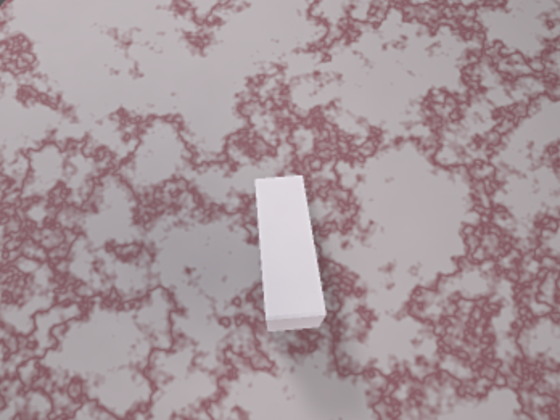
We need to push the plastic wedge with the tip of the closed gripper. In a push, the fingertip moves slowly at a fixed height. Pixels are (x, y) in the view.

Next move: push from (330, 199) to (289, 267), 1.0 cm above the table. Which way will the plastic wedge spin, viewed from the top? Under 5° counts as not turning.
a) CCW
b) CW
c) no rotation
a
